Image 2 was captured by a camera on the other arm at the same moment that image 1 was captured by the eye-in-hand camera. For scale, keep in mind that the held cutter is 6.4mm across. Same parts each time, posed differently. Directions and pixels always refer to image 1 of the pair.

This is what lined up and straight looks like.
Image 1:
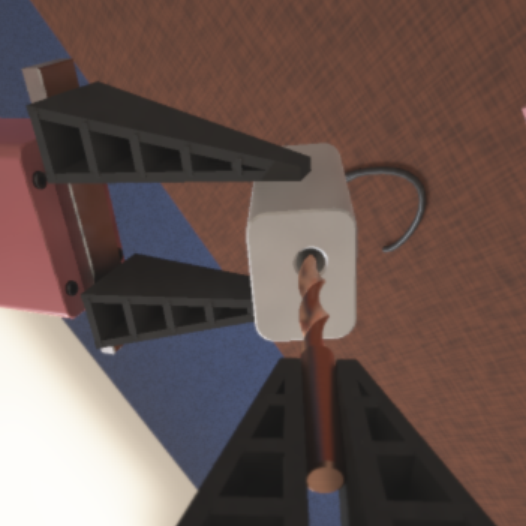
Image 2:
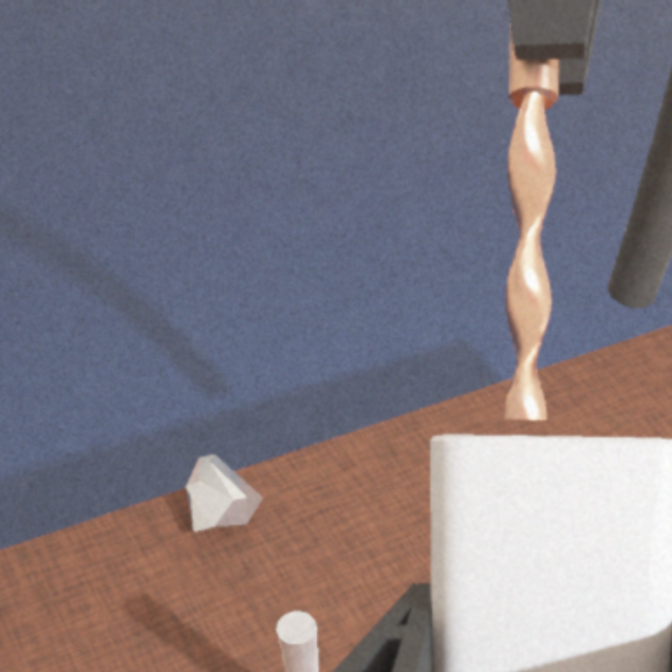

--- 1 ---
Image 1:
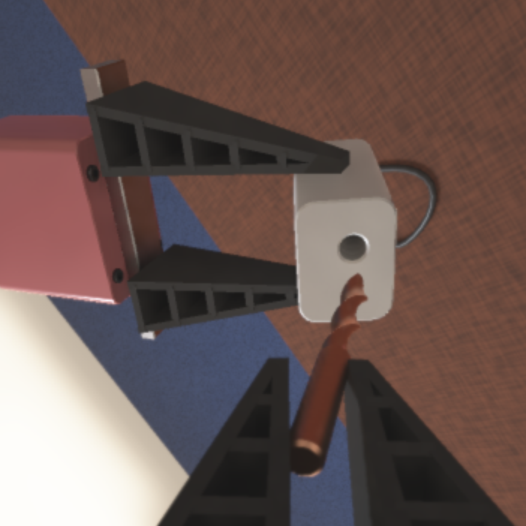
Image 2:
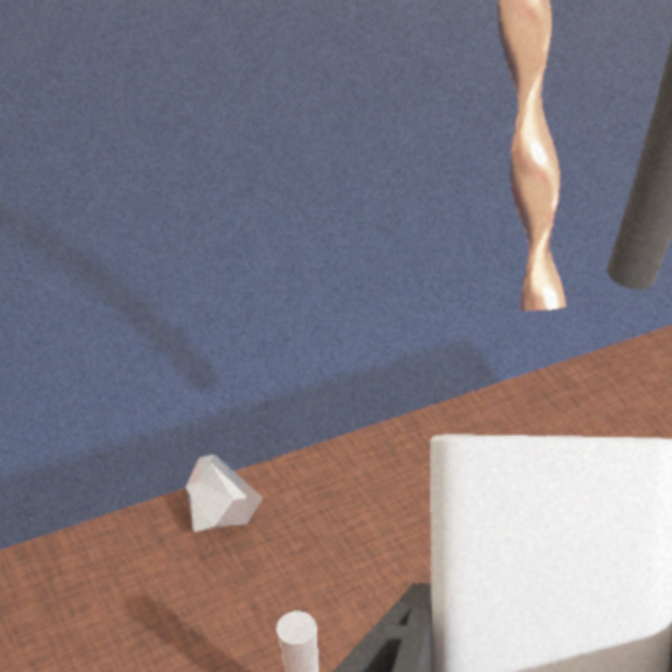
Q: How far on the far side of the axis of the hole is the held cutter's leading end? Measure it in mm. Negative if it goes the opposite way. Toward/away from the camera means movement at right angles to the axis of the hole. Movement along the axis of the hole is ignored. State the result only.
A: 2.0
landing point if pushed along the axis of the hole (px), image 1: (351, 256)
